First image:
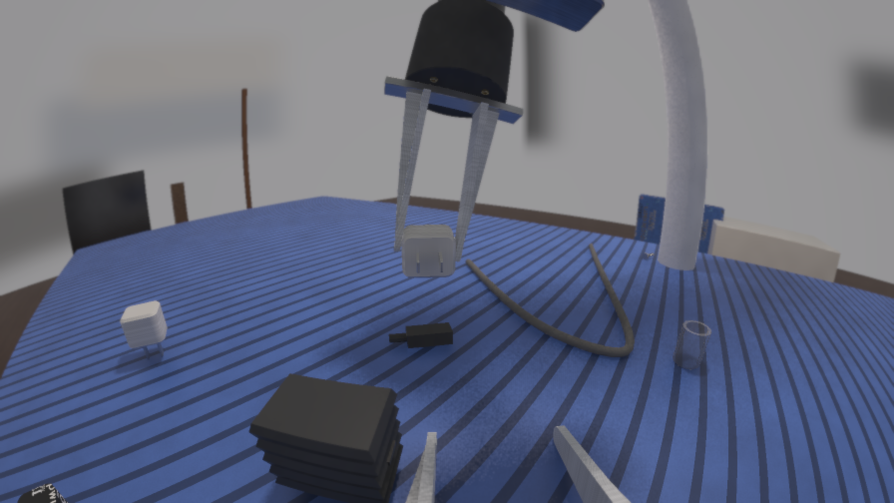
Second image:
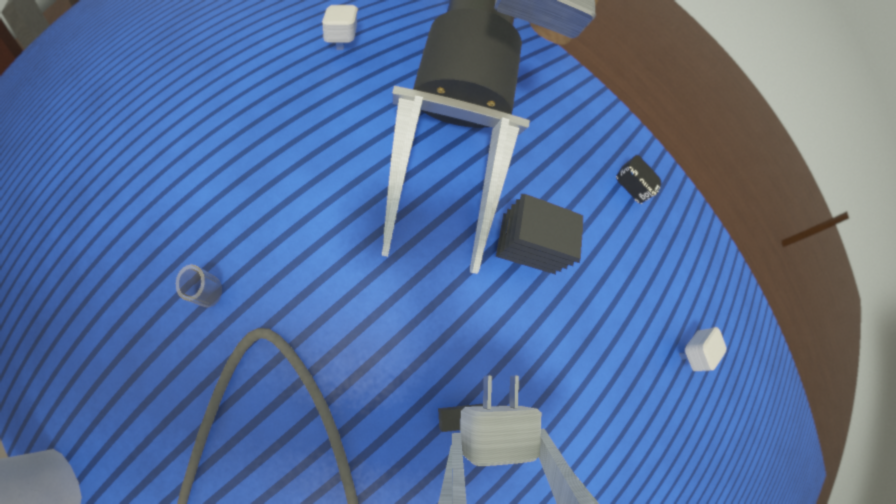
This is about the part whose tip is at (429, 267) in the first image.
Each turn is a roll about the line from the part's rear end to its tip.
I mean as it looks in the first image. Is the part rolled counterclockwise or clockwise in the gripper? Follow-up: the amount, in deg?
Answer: Counterclockwise, 12°

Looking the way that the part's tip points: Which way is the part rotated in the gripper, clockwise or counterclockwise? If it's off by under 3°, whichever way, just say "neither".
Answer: Clockwise

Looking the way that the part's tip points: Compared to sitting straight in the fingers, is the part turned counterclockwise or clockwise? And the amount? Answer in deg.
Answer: Clockwise, 12°
